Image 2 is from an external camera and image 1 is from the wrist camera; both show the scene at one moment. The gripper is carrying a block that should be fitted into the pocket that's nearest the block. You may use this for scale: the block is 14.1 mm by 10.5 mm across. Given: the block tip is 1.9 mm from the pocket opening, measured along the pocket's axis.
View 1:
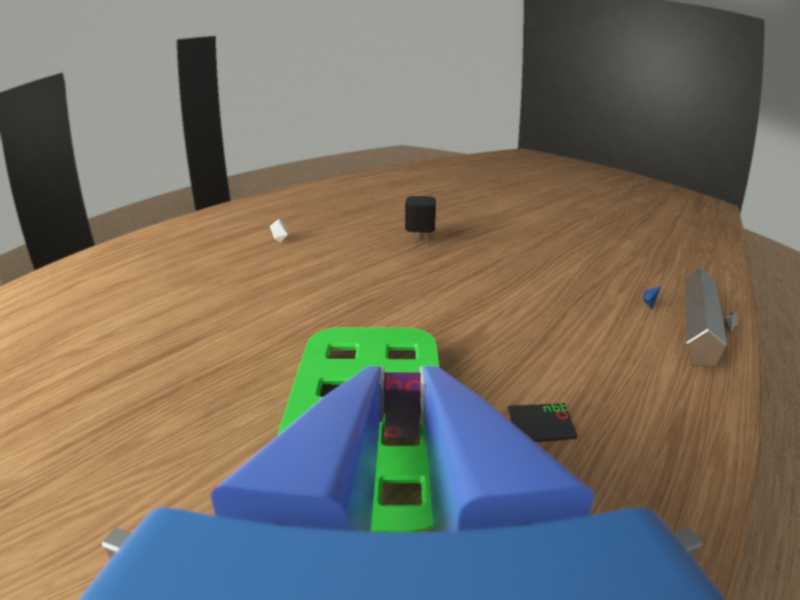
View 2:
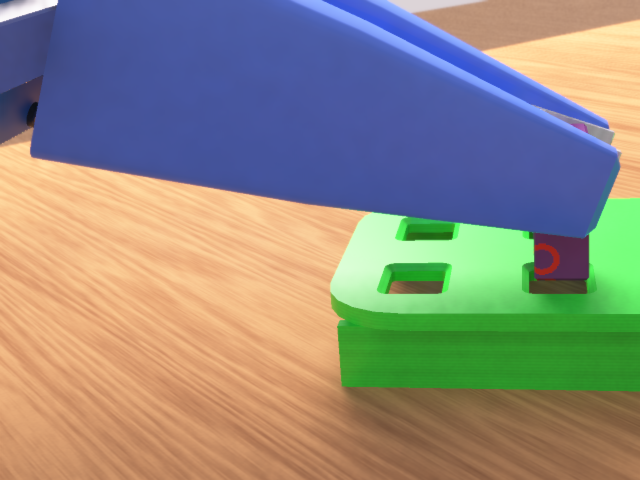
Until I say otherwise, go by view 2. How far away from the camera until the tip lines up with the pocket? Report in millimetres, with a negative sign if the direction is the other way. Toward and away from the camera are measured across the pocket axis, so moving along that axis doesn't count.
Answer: 0
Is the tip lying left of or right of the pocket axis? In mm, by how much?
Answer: 0 mm
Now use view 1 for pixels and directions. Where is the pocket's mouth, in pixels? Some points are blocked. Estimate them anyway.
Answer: (402, 433)
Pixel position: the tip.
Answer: (402, 429)
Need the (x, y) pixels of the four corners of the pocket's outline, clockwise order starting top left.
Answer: (384, 423), (419, 423), (420, 443), (383, 443)
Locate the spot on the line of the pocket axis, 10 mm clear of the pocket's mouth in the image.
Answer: (402, 417)
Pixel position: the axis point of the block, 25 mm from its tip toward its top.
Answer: (402, 386)
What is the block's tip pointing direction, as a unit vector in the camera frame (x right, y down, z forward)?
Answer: [0.00, 0.86, 0.51]
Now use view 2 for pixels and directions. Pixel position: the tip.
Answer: (560, 268)
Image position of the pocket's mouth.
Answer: (558, 277)
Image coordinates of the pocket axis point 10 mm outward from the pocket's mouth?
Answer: (558, 230)
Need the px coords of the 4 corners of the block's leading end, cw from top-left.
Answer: (536, 258), (582, 257), (586, 280), (537, 280)
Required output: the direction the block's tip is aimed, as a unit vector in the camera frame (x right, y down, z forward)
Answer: [0.07, 0.94, 0.32]
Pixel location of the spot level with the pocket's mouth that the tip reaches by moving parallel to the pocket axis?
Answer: (560, 277)
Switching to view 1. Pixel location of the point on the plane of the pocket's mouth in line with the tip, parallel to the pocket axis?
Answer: (402, 432)
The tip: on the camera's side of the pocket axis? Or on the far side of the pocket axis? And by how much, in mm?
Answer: 0 mm
